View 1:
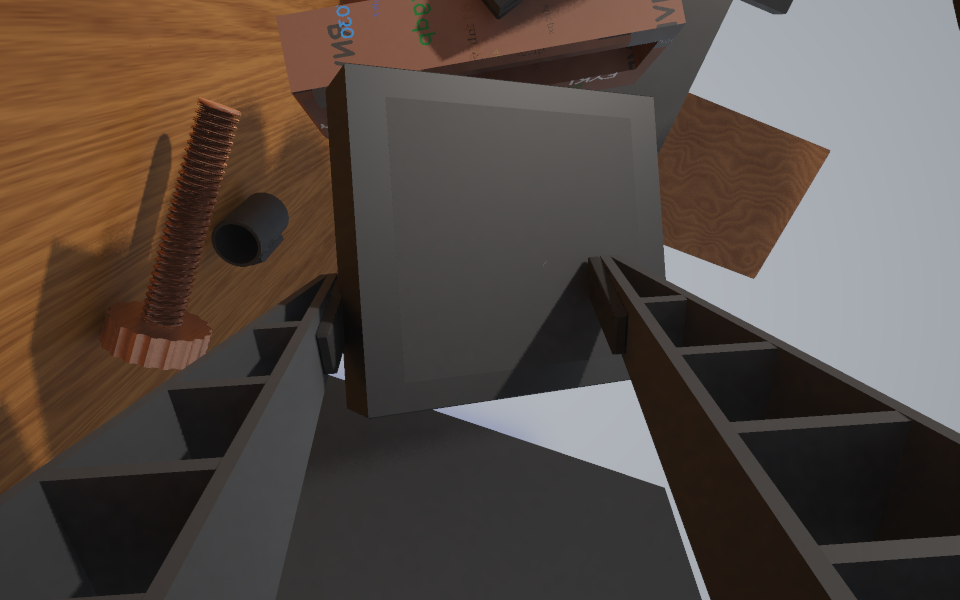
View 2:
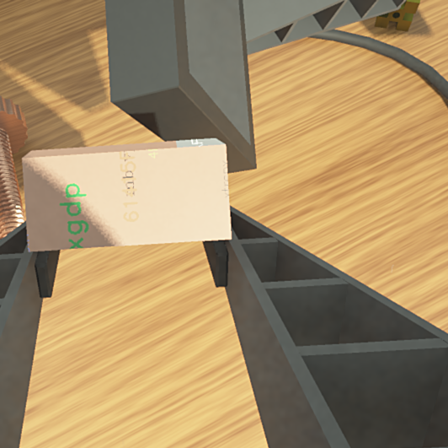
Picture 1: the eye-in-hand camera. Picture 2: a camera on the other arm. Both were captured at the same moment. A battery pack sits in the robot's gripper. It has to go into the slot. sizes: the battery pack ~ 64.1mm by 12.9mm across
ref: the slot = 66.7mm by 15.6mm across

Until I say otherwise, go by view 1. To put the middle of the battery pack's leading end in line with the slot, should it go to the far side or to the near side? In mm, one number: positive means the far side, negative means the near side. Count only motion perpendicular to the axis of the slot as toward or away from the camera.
12.4

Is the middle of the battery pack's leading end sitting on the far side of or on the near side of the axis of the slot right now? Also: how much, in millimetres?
12.4 mm to the near side

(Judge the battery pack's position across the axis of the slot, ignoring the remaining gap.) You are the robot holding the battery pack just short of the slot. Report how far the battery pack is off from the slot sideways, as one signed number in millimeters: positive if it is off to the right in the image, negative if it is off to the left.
+1.2 mm

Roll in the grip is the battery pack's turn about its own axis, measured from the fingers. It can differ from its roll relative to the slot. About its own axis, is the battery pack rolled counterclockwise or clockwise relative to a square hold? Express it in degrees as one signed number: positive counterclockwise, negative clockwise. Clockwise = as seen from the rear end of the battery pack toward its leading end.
-27

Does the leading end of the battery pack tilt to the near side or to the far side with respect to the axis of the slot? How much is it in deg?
1° to the far side

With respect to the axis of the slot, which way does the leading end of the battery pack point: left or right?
Right

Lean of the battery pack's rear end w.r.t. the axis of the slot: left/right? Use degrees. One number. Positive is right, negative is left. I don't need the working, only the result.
-7

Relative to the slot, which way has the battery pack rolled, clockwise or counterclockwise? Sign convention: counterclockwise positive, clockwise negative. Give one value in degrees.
-24

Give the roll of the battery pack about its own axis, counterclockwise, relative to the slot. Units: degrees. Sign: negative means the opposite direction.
-24
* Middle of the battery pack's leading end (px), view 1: (501, 92)
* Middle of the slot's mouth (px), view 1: (493, 83)
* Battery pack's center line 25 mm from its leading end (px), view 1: (510, 223)
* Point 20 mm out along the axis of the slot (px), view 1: (511, 176)
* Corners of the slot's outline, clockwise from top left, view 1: (329, 99), (658, 41), (635, 69), (342, 122)
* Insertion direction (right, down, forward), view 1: [-0.19, -0.98, -0.01]
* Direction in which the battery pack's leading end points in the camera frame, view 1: [-0.07, -1.00, 0.00]
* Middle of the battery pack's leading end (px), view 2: (199, 143)
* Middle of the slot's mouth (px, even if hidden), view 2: (146, 172)
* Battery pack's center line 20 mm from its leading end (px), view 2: (193, 59)
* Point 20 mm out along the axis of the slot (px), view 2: (140, 84)
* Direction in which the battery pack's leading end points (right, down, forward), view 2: [0.05, 0.99, -0.11]
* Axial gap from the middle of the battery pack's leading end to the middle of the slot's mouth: 6.0 mm
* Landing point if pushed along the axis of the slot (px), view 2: (201, 169)
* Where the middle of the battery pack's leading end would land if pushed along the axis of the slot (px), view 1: (495, 61)

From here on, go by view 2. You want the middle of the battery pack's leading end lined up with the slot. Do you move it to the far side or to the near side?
Near side

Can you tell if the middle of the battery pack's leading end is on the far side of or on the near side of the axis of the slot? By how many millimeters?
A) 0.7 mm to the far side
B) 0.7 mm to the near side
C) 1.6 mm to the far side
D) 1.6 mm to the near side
C
